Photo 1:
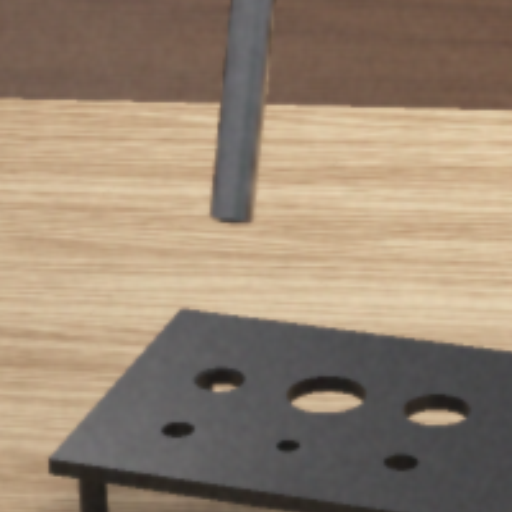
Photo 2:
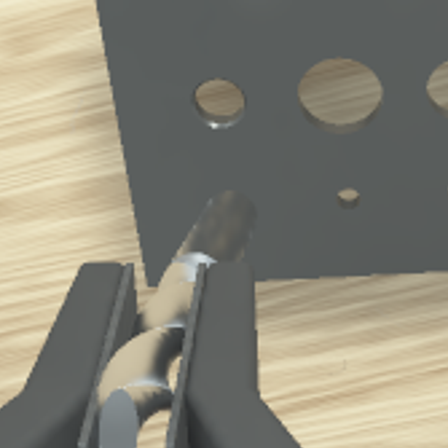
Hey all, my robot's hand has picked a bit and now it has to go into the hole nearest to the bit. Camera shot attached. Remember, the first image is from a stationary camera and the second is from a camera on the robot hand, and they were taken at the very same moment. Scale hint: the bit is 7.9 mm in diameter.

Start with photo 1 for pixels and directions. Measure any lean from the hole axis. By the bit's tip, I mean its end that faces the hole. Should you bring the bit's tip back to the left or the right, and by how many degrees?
The right, 8°
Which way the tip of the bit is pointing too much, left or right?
It points too much to the left.
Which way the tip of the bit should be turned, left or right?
It should be turned to the right.
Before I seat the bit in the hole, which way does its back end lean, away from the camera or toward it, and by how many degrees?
Away from the camera, by 20 degrees.
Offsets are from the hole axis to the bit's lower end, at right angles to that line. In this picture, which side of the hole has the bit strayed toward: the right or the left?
It has strayed toward the right.
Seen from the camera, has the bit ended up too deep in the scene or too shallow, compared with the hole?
Too shallow
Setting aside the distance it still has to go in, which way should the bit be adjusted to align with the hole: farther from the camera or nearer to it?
Farther
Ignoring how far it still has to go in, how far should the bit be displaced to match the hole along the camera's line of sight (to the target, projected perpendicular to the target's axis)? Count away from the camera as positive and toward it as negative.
+3.1 mm
